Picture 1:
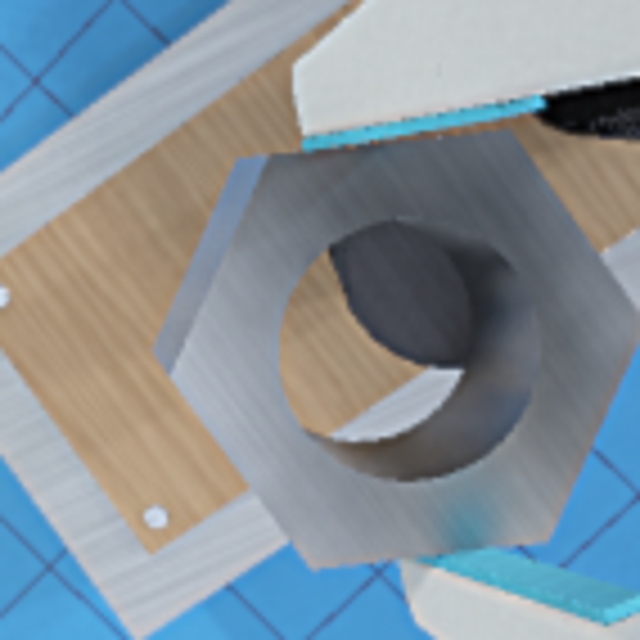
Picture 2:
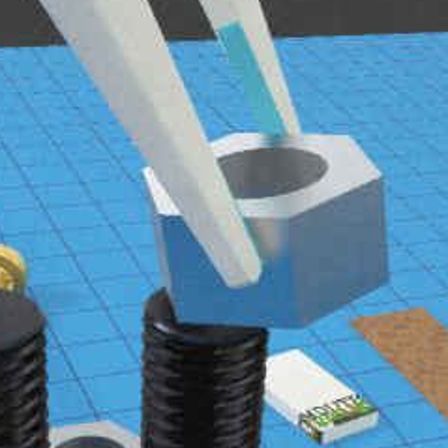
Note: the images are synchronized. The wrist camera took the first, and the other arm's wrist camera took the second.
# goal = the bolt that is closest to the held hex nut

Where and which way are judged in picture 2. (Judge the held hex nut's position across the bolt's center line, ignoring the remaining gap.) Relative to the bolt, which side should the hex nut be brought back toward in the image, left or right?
Left
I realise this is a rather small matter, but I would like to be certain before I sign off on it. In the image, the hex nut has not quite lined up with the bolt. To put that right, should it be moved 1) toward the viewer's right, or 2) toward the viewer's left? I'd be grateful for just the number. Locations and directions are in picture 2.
2
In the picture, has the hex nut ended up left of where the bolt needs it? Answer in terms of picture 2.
No
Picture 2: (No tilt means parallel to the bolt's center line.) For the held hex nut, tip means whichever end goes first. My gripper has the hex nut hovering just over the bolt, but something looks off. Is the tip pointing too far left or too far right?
Too far right.
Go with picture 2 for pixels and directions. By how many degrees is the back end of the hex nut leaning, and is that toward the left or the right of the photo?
10°, toward the left.
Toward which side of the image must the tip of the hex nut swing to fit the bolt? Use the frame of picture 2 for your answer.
Left
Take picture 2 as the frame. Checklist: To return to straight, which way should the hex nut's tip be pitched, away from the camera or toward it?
The tip should be pitched 2° away from the camera.
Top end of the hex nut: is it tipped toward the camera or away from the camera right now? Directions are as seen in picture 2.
away
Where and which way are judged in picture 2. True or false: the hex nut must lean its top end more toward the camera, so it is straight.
True
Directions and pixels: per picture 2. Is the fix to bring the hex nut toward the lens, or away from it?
Toward the lens, 1.5 mm.
